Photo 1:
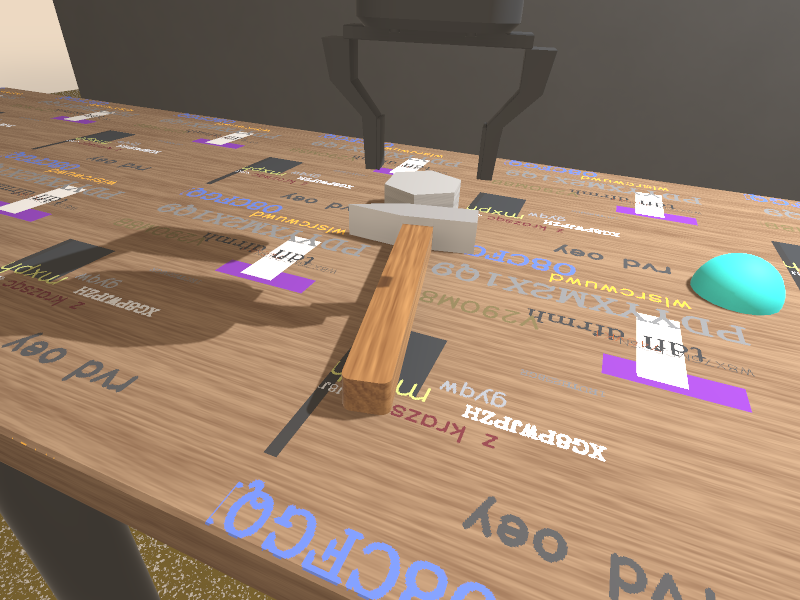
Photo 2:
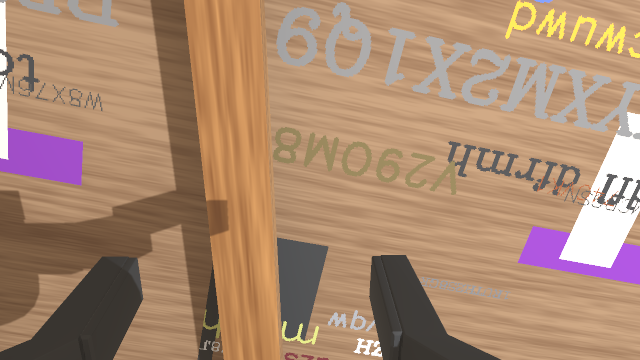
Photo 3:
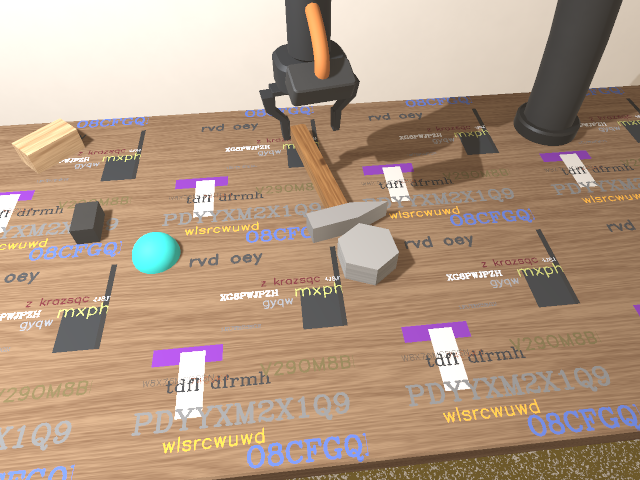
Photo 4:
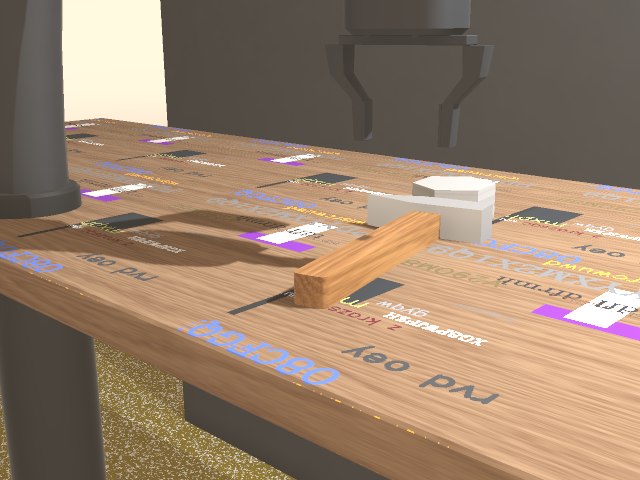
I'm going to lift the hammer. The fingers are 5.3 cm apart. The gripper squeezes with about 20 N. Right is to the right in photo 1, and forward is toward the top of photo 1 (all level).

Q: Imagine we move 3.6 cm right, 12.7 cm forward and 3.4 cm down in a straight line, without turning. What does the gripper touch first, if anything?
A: Nothing
